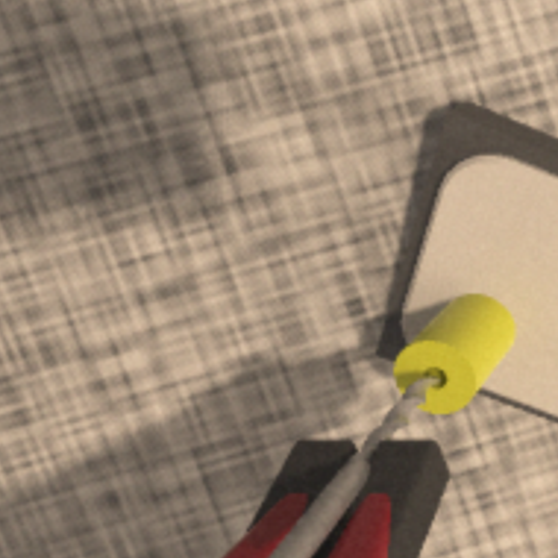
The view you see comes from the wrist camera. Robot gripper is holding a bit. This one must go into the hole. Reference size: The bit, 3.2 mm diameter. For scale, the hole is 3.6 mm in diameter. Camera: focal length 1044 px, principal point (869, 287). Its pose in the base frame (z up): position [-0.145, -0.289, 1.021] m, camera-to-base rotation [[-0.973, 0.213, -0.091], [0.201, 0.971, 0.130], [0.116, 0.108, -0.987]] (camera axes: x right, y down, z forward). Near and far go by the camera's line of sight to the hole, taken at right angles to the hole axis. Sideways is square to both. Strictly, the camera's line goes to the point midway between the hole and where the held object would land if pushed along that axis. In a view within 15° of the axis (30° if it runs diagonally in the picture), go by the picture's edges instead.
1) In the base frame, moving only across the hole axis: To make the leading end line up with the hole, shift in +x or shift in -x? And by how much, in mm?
-x, 0.2 mm
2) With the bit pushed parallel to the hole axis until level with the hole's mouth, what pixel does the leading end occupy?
(432, 375)
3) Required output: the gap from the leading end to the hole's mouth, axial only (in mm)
1.6 mm
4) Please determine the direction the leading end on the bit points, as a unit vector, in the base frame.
[-0.02, -0.16, -0.99]
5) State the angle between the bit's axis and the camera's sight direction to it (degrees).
25°
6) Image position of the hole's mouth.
(435, 378)
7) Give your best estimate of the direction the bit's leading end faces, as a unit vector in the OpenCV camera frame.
[-0.13, -0.26, 0.96]
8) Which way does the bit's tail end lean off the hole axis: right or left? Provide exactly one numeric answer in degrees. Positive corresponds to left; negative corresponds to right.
-1
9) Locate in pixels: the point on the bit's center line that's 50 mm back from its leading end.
(291, 555)
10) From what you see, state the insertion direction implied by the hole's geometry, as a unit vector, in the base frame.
[-0.16, -0.23, -0.96]
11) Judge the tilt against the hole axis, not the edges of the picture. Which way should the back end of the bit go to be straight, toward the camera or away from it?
Away from the camera, by 10°.
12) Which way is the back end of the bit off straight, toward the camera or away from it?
Toward the camera, by 10°.
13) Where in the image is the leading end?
(428, 380)
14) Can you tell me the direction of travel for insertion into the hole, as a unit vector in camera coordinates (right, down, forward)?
[0.00, -0.37, 0.93]
